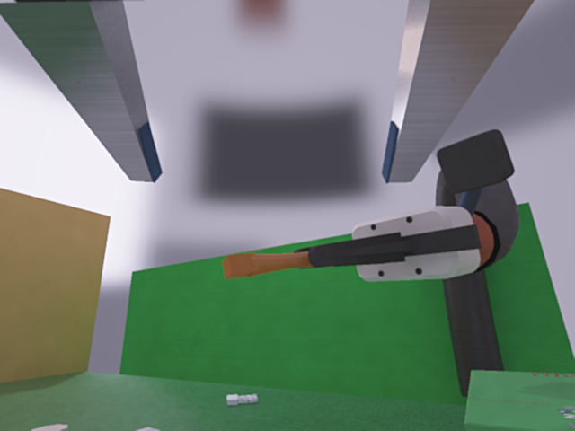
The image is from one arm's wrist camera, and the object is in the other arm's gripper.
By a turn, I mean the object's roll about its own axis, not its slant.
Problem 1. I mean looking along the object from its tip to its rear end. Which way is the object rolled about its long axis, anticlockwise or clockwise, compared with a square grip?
anticlockwise
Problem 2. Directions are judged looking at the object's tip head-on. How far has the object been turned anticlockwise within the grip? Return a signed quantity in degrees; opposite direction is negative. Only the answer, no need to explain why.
16
